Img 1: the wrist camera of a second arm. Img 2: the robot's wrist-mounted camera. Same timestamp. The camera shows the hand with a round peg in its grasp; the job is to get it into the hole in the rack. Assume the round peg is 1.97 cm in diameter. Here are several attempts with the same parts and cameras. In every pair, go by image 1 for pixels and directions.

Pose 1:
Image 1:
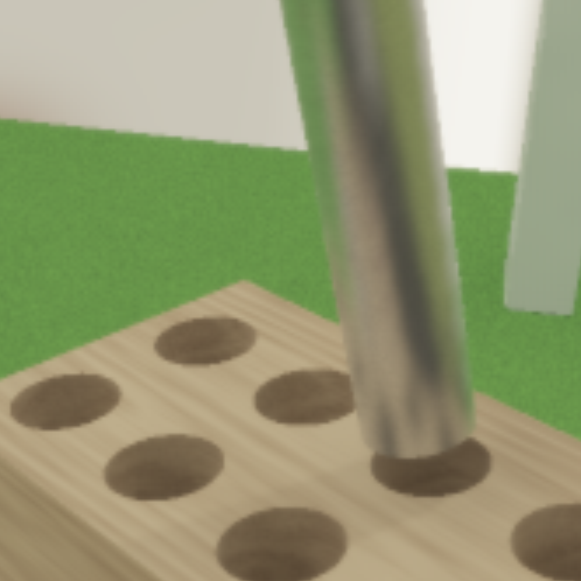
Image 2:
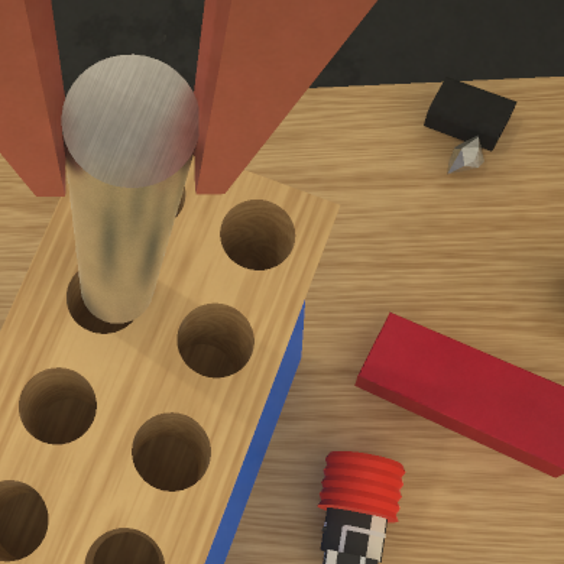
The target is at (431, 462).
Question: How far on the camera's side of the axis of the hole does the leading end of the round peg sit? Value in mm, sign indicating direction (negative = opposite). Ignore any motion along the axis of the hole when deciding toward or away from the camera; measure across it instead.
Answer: 3.3
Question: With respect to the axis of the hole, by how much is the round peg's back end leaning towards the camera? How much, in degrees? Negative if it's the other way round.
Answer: 0
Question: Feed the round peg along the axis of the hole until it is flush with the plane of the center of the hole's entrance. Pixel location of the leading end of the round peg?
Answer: (420, 473)
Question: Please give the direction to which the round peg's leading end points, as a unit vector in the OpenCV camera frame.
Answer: [0.15, 0.80, 0.58]

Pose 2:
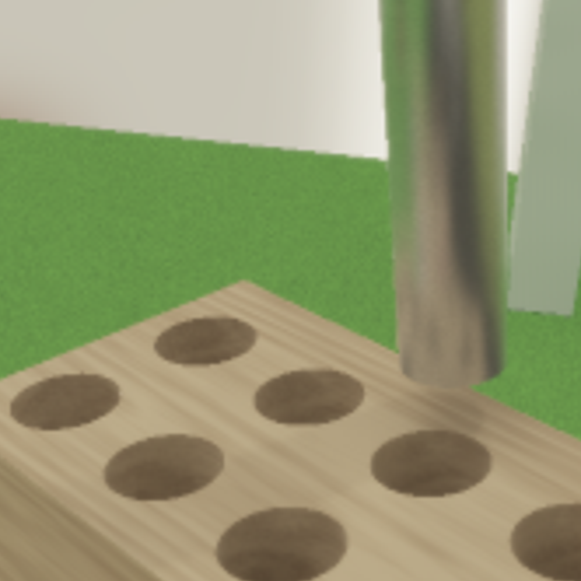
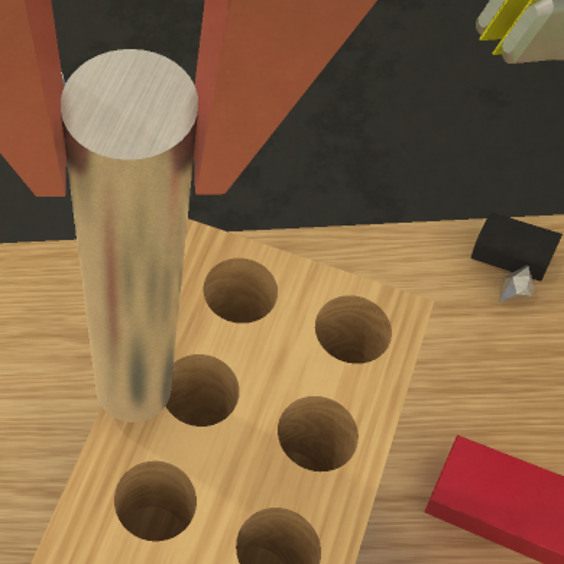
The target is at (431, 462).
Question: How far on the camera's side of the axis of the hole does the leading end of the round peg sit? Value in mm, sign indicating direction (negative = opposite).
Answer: -17.9
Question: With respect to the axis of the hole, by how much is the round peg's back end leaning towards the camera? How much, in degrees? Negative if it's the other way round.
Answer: 0
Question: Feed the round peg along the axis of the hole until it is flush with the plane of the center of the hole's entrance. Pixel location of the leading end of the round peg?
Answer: (454, 408)
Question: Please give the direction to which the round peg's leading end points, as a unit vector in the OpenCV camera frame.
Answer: [0.06, 0.81, 0.59]

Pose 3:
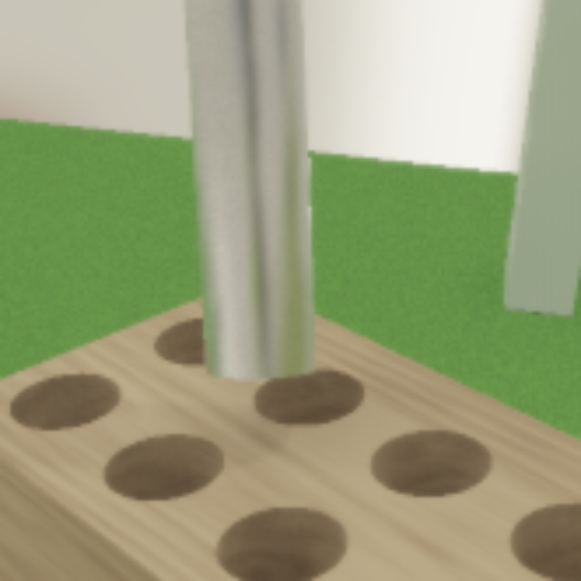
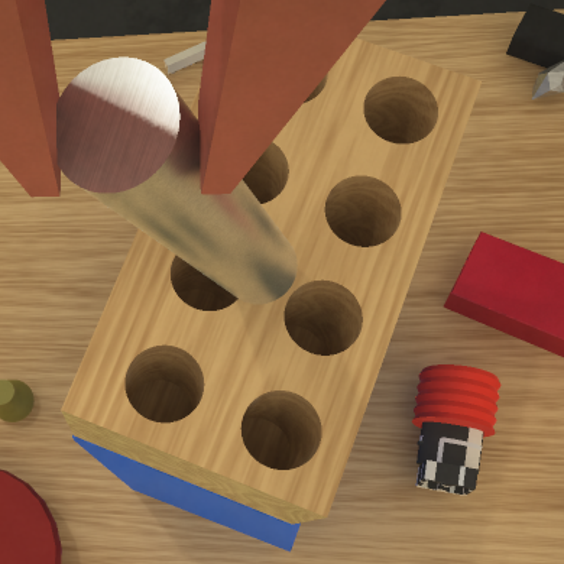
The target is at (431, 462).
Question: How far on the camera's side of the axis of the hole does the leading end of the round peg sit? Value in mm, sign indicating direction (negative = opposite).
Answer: -16.3
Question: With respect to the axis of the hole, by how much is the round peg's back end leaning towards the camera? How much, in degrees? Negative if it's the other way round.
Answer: -21
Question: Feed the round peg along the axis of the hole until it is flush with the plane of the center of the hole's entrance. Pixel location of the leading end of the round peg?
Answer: (267, 425)
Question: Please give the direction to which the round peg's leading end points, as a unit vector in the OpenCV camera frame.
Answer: [0.02, 0.96, 0.27]
